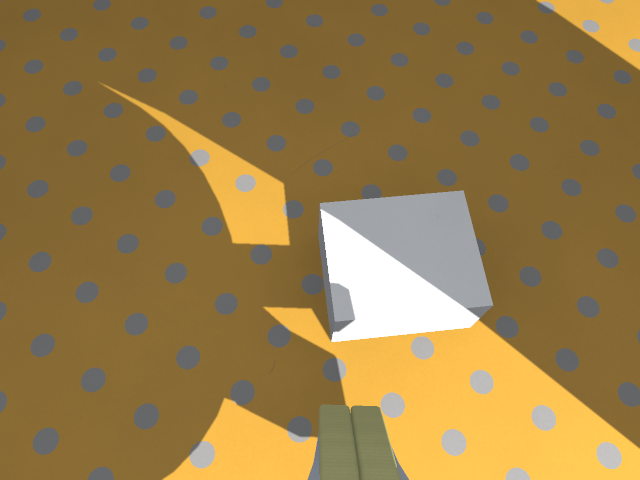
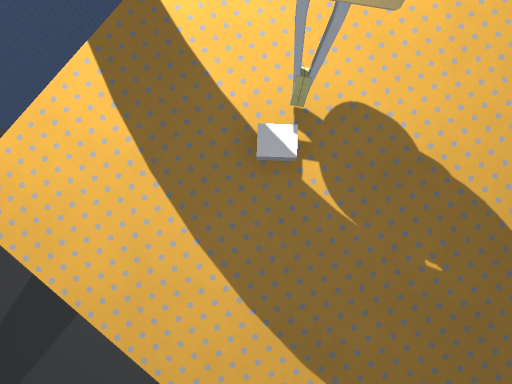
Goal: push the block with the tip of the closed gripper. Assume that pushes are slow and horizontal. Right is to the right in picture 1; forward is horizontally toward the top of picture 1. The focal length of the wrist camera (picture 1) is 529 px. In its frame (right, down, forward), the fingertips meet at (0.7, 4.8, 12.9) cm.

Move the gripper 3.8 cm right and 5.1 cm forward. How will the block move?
It slides, and turns counterclockwise by about 35° (seen from above).

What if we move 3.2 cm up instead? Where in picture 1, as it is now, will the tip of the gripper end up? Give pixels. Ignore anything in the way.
(361, 424)

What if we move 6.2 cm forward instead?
(343, 211)

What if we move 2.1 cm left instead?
(262, 437)

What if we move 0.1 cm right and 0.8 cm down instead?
(348, 440)
